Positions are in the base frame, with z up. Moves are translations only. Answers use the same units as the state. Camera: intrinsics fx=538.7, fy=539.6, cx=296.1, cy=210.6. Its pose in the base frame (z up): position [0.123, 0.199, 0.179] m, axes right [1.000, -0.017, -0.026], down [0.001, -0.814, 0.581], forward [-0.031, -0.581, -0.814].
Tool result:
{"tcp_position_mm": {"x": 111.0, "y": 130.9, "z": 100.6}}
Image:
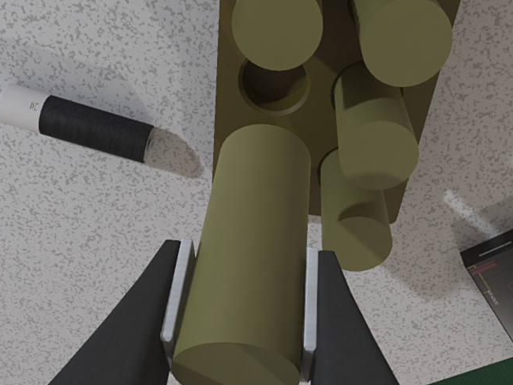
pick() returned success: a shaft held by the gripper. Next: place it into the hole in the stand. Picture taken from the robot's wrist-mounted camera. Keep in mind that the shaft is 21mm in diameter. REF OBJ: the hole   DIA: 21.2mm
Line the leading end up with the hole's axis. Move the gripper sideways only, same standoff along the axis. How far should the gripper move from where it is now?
{"x": -1.7, "y": -4.9, "z": 0.0}
